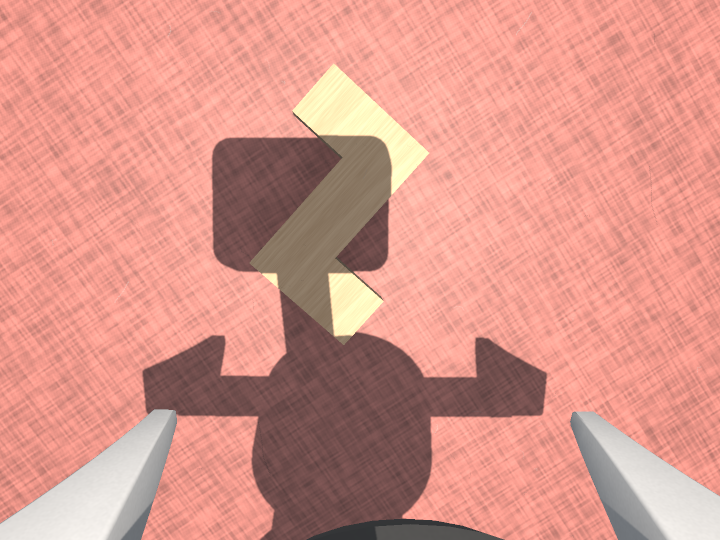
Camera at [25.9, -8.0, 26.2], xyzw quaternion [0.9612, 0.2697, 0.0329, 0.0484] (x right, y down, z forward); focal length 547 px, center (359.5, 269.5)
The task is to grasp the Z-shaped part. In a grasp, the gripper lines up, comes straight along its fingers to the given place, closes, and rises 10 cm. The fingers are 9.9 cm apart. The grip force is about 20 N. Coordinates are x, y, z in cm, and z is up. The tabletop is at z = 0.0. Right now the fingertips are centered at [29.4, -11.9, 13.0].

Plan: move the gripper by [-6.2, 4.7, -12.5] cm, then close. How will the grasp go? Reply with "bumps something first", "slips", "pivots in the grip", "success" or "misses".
bumps something first

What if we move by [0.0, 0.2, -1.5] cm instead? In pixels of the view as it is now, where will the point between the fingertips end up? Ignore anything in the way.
[376, 389]

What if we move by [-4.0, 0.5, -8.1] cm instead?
[281, 276]

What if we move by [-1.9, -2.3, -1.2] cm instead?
[269, 435]

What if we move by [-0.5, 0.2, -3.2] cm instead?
[359, 364]
